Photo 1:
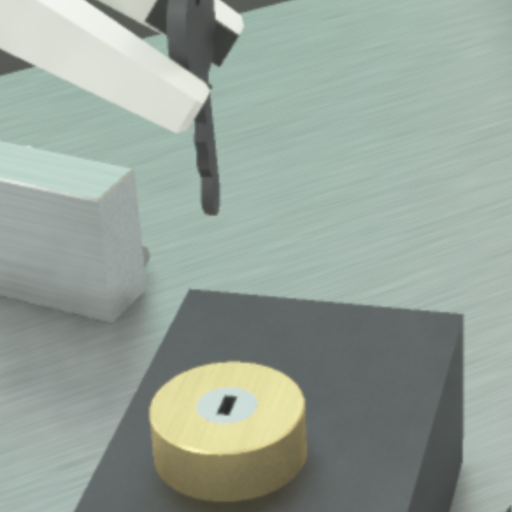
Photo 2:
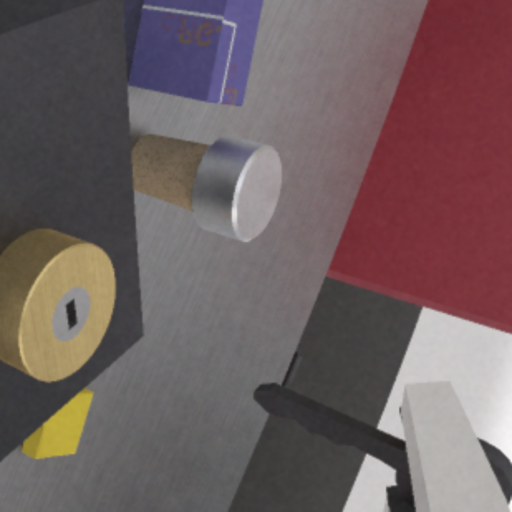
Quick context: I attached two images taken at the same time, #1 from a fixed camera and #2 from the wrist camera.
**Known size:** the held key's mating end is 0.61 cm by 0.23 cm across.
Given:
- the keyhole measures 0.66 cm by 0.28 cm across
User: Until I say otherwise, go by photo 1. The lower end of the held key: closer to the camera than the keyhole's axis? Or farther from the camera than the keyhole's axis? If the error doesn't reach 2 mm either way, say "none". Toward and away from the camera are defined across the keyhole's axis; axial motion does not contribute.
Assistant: none
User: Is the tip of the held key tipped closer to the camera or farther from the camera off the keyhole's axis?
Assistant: farther
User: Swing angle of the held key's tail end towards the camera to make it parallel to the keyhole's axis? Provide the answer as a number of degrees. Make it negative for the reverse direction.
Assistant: -5
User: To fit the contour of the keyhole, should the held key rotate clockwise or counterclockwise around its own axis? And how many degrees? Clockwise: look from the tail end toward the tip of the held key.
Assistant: clockwise, 2°
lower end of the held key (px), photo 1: (212, 212)
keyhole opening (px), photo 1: (227, 405)
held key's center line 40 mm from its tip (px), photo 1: (191, 22)
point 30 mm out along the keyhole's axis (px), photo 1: (217, 276)
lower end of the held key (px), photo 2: (256, 391)
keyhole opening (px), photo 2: (71, 314)
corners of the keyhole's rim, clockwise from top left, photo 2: (65, 304), (74, 298), (77, 323), (68, 330)
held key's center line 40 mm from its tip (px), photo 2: (459, 482)
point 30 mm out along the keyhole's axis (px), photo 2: (191, 364)
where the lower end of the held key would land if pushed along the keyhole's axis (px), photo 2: (71, 314)
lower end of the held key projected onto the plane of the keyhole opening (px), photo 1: (227, 405)
